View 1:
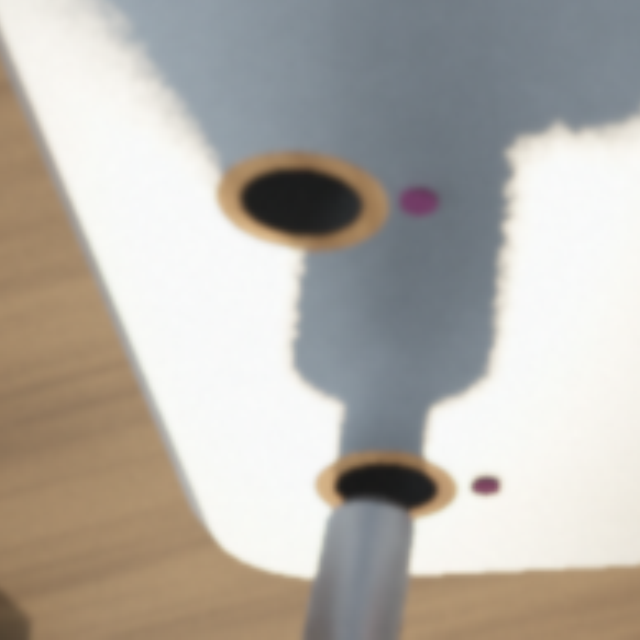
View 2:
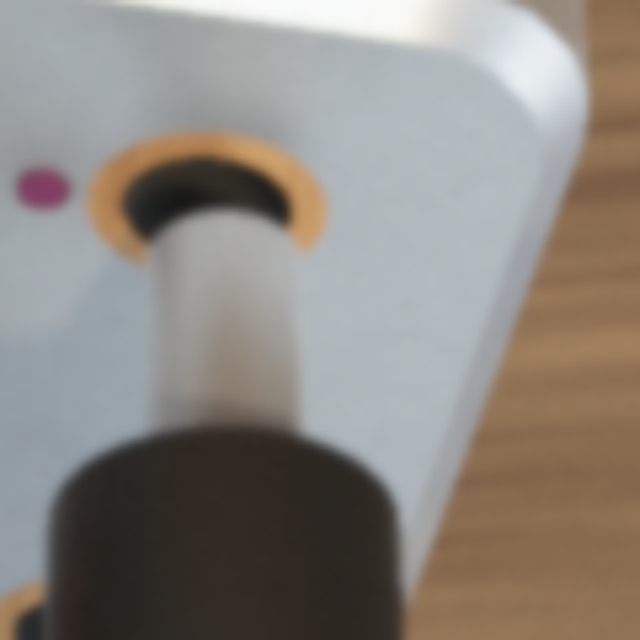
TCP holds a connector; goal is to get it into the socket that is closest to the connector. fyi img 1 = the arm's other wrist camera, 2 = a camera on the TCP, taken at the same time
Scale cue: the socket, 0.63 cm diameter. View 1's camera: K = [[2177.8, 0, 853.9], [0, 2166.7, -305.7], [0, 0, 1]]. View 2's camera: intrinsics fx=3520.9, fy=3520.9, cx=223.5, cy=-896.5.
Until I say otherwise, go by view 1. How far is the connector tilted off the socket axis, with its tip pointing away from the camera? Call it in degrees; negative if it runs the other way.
-1

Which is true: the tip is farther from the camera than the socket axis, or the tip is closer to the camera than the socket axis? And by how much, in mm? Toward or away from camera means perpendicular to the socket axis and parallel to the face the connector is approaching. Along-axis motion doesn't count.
farther, 0.3 mm

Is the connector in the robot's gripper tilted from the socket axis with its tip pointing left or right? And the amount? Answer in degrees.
right, 2 degrees

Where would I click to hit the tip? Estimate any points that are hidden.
(373, 511)

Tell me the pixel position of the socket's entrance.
(386, 487)

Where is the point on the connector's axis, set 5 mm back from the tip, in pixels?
(358, 593)

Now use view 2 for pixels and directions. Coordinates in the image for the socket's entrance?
(207, 208)

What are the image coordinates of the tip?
(223, 241)

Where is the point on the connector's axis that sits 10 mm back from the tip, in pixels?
(223, 498)

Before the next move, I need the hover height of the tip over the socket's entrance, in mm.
1.4 mm

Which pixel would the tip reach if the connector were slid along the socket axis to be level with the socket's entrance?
(225, 207)

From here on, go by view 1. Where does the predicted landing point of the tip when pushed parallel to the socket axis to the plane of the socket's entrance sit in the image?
(375, 489)
